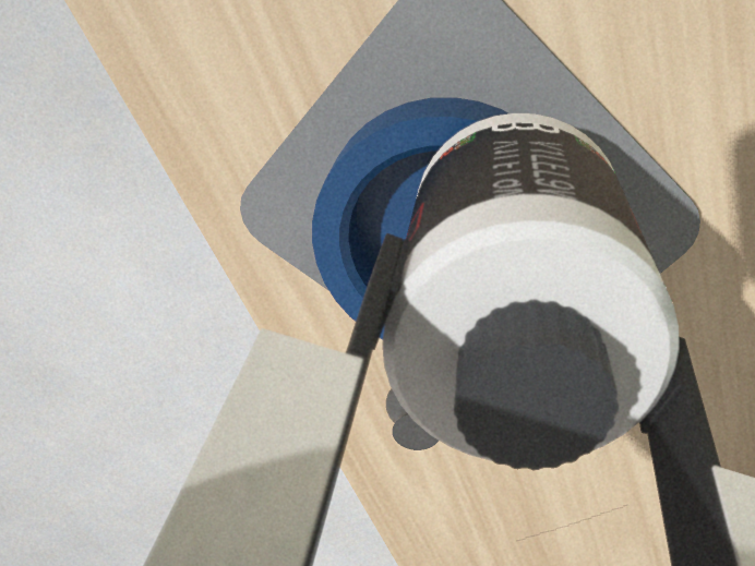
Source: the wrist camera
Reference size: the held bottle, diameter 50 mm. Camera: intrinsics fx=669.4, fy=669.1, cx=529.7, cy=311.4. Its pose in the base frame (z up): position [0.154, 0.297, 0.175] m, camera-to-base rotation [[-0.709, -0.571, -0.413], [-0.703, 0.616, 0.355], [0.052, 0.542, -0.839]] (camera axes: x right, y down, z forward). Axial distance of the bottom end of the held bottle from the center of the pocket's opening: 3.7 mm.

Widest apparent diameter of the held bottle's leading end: 187 px
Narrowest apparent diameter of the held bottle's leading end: 173 px
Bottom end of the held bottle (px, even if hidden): (519, 213)
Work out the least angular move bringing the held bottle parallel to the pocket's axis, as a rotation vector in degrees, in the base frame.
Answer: [-1, -1, 0]
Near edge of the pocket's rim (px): (447, 153)
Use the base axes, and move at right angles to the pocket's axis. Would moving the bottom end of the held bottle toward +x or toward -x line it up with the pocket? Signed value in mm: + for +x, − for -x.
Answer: +4.8
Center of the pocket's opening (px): (448, 249)
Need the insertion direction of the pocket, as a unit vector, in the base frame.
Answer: [0.00, 0.00, -1.00]
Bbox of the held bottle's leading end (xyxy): [426, 120, 612, 293]
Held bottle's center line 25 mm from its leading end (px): (523, 260)
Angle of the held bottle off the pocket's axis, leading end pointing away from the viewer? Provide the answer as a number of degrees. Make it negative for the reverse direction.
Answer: +1.0
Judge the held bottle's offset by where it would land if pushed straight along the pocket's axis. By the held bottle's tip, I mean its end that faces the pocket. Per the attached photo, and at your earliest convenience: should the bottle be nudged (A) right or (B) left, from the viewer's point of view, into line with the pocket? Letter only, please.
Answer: B
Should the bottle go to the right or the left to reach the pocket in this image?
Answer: The left
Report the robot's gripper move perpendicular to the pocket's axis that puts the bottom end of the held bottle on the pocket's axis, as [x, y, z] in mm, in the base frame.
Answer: [4.8, 21.1, 0.0]
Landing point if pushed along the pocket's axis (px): (519, 206)
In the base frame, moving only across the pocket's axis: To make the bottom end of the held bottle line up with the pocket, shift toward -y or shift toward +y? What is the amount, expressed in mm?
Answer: 21.1 mm +y
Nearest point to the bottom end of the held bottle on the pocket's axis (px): (448, 256)
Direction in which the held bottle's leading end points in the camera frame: [-0.05, -0.53, 0.85]
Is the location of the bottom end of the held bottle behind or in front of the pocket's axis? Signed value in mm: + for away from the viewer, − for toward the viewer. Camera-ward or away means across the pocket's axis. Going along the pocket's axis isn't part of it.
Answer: -12.5
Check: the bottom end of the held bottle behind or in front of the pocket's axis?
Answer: In front
